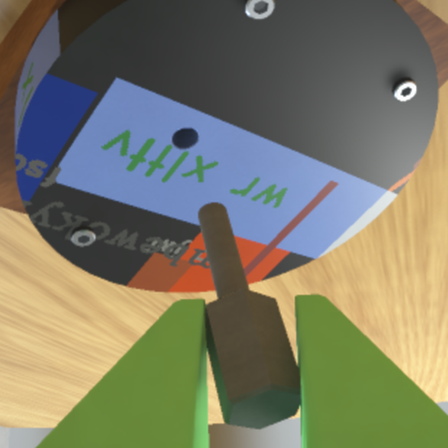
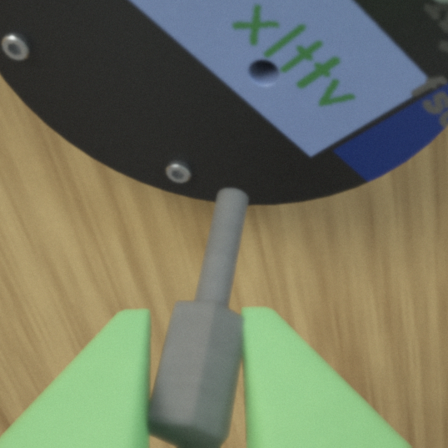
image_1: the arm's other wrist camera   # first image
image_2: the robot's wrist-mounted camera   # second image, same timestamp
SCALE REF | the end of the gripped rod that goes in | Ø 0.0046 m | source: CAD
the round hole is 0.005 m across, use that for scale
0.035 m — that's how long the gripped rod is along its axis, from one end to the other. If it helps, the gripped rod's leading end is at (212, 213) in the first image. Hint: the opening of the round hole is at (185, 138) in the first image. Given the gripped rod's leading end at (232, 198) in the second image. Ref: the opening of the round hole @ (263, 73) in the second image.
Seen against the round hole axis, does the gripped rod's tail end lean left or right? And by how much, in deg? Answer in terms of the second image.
Right, 3°

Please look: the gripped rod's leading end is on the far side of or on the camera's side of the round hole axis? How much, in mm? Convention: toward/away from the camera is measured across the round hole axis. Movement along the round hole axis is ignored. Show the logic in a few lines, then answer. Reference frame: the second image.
The second image: tip at (232, 198), round hole at (263, 73)
The first image: tip at (212, 213), round hole at (185, 138)
Let g be the gap along the axis, d the offset away from the second image's camera, and s the offset to the right in the second image
s ≈ 0.6 mm
In the second image it looks 18.5 mm out along the axis: 0.61 g + 0.79 d = 18.5
In the first image it looks 12.2 mm out along the axis: 0.68 g - 0.71 d - 0.18 s = 12.2
Solving: g = 23.6 mm, d = 5.2 mm
So: Far side, 5.2 mm

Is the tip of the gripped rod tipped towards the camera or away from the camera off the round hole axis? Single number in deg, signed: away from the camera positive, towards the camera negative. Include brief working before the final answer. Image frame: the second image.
Tip at (232, 198)
30 mm back along its center line: (192, 394)
If it were straight, that would be at (182, 383)
The difference has a component of 9.5 px away from the camera
At about 3.68 px/mm, that's 9.5 / 3.68 = 2.6 mm
Its tail end leans asin(2.6 / 30) = 5° that way, so its tip points towards the camera
So: -5
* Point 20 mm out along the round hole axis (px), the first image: (209, 218)
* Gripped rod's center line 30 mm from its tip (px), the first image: (255, 376)
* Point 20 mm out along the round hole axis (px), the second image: (240, 156)
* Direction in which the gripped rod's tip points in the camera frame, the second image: [0.19, -0.79, 0.59]
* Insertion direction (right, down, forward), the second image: [0.23, -0.72, 0.65]
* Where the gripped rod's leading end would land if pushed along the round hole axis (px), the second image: (260, 98)
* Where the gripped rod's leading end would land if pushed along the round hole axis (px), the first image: (183, 117)

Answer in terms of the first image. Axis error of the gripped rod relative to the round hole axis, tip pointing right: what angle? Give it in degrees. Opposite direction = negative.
2

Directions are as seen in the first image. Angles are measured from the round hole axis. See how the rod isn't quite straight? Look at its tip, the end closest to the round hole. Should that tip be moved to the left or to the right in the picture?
Left
